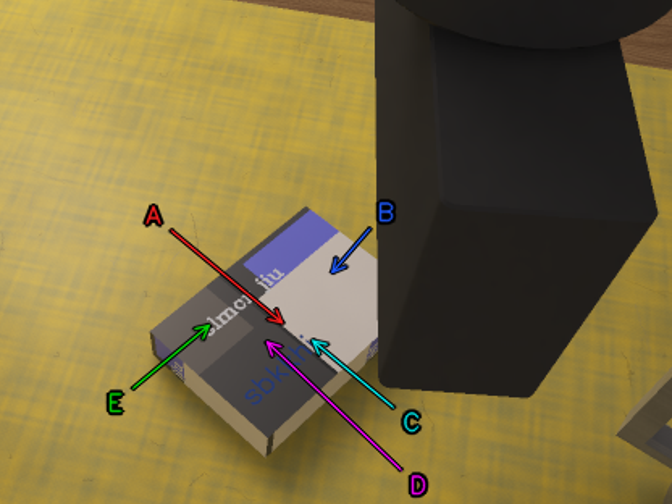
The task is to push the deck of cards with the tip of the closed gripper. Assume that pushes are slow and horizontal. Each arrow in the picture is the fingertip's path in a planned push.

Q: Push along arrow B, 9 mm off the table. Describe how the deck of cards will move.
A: It slides along with almost no turn.
